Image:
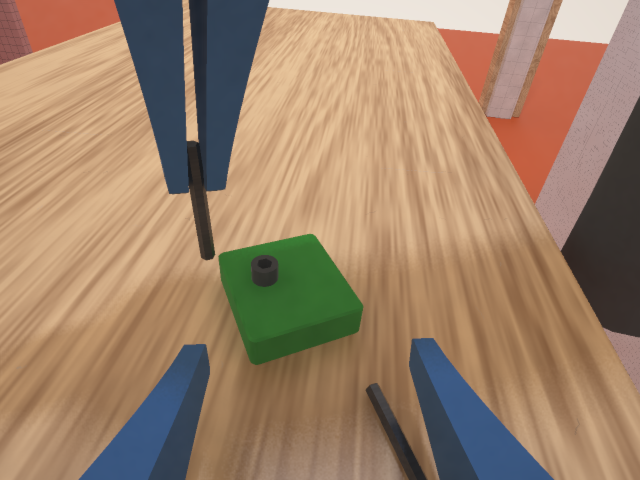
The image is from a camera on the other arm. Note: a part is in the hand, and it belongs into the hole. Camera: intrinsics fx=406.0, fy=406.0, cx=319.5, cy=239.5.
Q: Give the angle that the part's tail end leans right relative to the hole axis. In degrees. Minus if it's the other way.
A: -1
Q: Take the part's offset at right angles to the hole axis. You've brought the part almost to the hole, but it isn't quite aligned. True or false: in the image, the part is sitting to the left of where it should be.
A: True
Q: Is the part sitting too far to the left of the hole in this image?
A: Yes
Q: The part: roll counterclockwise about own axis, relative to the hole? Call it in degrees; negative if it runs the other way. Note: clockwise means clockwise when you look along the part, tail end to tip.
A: 0
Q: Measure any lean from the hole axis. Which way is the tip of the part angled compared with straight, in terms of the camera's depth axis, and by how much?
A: Toward the camera, 3°
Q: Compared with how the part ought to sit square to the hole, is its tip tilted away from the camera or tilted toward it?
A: Toward it
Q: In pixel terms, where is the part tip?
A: (208, 256)
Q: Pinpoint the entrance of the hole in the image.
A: (264, 263)
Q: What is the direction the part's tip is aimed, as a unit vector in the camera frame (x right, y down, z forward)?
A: [-0.04, 0.81, 0.58]
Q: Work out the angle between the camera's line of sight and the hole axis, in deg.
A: 49°
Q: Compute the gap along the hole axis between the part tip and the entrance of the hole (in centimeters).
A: 0.30 cm
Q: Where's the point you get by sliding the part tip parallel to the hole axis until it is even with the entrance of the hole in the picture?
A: (209, 262)
